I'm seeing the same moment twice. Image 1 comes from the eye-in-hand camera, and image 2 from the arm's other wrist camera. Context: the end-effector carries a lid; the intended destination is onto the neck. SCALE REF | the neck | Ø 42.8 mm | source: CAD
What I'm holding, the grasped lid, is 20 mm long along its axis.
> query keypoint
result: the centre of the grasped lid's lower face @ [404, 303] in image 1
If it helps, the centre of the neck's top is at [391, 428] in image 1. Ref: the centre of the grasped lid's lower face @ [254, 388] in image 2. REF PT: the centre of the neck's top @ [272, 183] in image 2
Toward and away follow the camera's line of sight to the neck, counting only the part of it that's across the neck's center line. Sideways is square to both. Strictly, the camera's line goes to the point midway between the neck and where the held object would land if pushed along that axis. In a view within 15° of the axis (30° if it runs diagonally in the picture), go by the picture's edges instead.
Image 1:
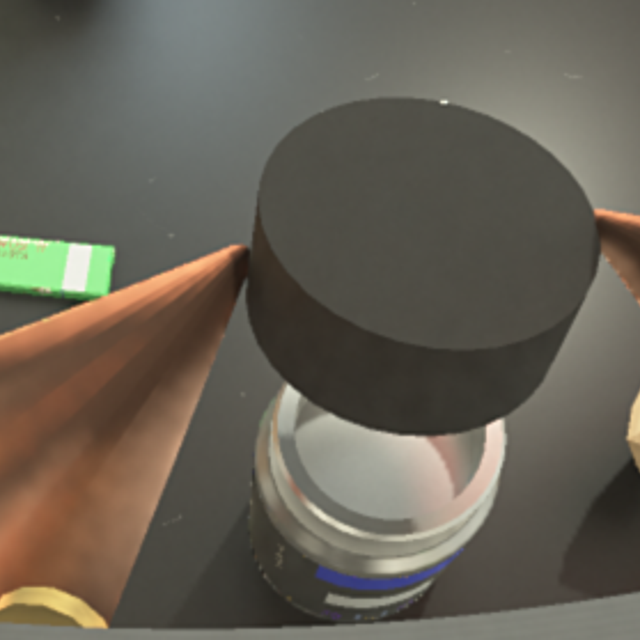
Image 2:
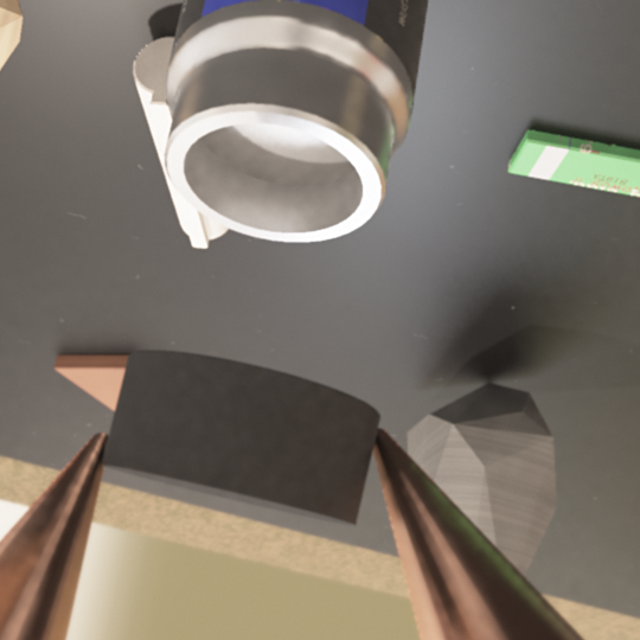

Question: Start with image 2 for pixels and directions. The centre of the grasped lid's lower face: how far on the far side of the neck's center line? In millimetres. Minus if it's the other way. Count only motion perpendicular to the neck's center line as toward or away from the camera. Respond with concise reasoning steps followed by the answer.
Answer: Image 2: leading end at [254, 388], neck at [272, 183]
Image 1: leading end at [404, 303], neck at [391, 428]
Let g be the gap along the axis, d the offset away from image 2's camera, and s the offset to the right in image 2
s ≈ 3.6 mm
In image 2 it looks 36.0 mm out along the axis: 0.84 g + 0.55 d - 0.01 s = 36.0
In image 1 it looks 18.2 mm out along the axis: 0.38 g + 0.87 d - 0.32 s = 18.2
Solving: g = 39.7 mm, d = 4.9 mm
Answer: 4.9

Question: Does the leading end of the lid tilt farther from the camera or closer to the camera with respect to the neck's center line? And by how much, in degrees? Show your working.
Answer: If it were straight, the lid would be seen about 70° from end-on
It's seen about 81° from end-on
Its tail end leans 81 - 70 = 11° farther from the camera, so its leading end points closer to the camera
Answer: 11° closer

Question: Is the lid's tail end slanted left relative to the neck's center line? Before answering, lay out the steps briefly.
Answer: Leading end at [254, 388]
20 mm back along its center line: [229, 493]
If it were straight, that would be at [235, 491]
The difference has a component of 5.5 px left
At about 5.51 px/mm, that's 5.5 / 5.51 = 1.0 mm
Its tail end leans asin(1.0 / 20) = 3° that way, so its leading end points right
Answer: yes
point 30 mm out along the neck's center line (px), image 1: [418, 360]
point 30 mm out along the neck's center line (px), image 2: [245, 326]
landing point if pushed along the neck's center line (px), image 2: [288, 201]
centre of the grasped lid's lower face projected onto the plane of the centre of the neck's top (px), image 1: [371, 403]
